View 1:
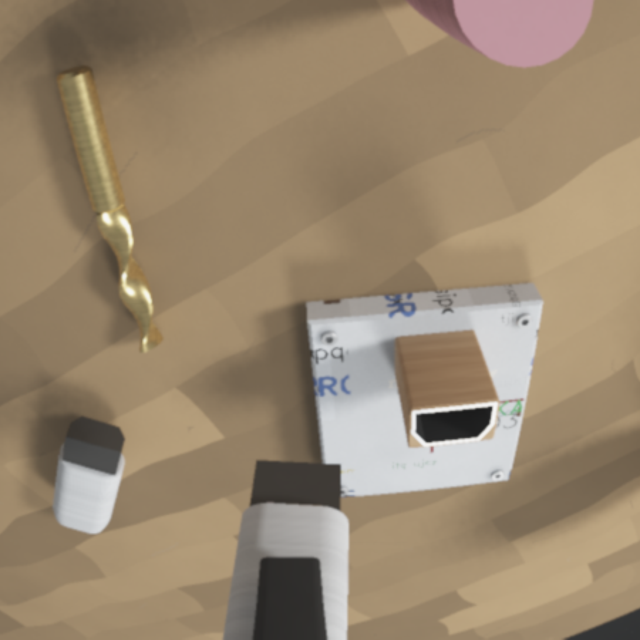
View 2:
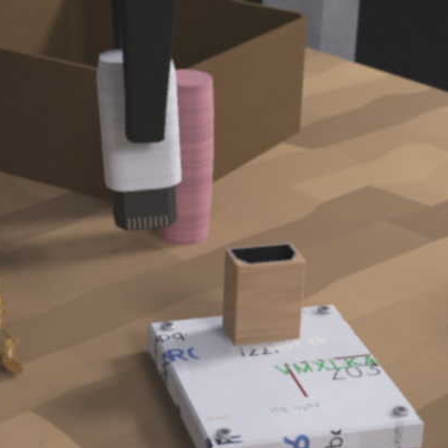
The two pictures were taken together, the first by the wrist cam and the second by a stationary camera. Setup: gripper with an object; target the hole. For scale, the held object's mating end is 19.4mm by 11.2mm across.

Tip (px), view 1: [298, 477]
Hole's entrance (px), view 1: [453, 425]
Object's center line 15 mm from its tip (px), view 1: [294, 528]
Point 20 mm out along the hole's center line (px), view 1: [469, 487]
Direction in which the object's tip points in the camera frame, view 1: [0.07, -0.55, 0.83]
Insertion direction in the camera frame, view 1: [0.00, -0.57, 0.82]
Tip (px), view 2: [146, 222]
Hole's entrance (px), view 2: [264, 254]
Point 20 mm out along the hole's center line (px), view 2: [267, 197]
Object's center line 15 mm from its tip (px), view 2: [143, 177]
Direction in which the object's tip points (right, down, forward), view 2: [0.03, 0.89, 0.46]
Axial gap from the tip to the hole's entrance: 13.9 mm
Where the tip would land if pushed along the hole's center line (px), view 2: [145, 262]
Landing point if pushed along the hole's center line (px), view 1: [298, 434]

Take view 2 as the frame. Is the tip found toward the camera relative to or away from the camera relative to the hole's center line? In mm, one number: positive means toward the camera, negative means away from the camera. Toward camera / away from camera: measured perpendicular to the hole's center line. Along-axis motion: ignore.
9.0

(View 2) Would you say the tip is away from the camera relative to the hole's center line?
No

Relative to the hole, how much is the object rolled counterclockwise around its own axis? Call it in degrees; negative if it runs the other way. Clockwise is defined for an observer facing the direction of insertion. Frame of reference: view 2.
-6

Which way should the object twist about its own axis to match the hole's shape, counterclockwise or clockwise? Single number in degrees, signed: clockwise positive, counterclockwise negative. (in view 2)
-6

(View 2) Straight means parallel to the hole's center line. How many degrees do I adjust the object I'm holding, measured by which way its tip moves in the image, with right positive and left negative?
-4°
